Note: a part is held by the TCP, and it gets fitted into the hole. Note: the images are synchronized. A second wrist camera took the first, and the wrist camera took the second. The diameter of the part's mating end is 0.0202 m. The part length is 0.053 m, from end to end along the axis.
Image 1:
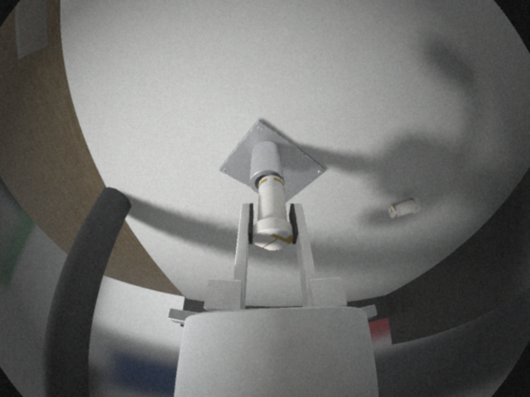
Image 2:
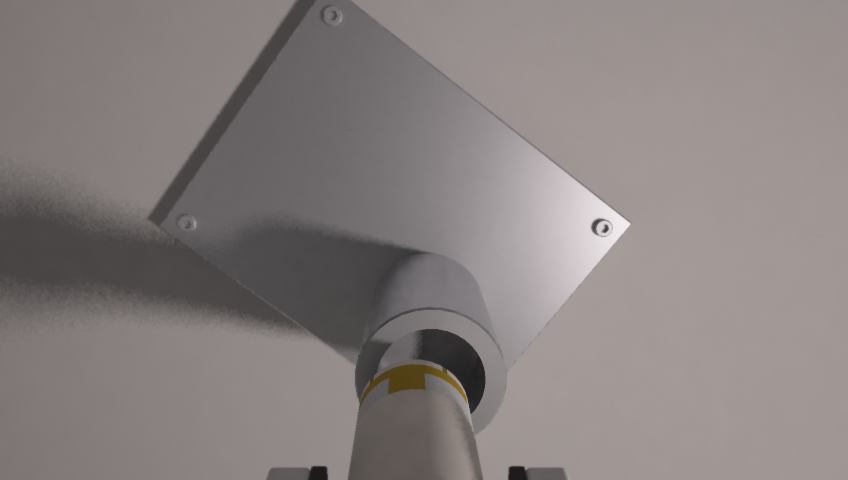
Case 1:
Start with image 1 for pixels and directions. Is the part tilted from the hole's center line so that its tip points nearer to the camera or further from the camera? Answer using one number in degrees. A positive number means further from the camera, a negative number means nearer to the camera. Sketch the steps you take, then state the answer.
If it were straight, the part would be seen about 43° from end-on
It's seen about 42° from end-on
Its rear end leans 43 - 42 = 1° nearer to the camera, so its tip points further from the camera
So: 1

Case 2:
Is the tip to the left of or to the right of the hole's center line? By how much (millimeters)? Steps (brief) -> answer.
Tip at (271, 184), hole at (267, 183)
Gap along the axis ≈ 4.0 mm
Pushed straight in, it lands at (271, 180)
Its miss has a component of 4.1 px to the right
Scale that way ≈ 1.2 px/mm
Offset = 4.1 / 1.2 = 3.4 mm
So: right, 3.4 mm

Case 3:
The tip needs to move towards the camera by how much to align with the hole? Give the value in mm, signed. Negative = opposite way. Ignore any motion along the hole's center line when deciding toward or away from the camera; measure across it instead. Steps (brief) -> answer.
Image 1: tip at (271, 184), hole at (267, 183)
Image 2: tip at (413, 406), hole at (430, 380)
Let g be the gap along the axis, d the offset away from image 1's camera, and s the offset to the right in image 1
s ≈ 3.4 mm
In image 1 it looks 0.3 mm out along the axis: 0.68 g + 0.73 d - 0.01 s = 0.3
In image 2 it looks 4.6 mm out along the axis: 0.41 g - 0.91 d + 0.01 s = 4.6
Solving: g = 4.0 mm, d = -3.2 mm
So: -3.2

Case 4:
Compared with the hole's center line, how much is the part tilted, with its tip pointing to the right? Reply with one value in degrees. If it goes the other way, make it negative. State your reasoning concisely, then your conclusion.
Tip at (271, 184)
50 mm back along its center line: (272, 236)
If it were straight, that would be at (273, 237)
The difference has a component of 1.1 px to the left
At about 1.56 px/mm, that's 1.1 / 1.56 = 0.7 mm
Its rear end leans asin(0.7 / 50) = 1° that way, so its tip points to the right
So: 1
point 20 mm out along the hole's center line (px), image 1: (267, 201)
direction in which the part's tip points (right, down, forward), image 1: [0.03, -0.72, 0.70]
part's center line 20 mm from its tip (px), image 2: (415, 467)
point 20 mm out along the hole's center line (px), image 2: (433, 432)
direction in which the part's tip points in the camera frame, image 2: [-0.02, -0.22, 0.98]
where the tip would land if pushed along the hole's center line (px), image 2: (413, 397)
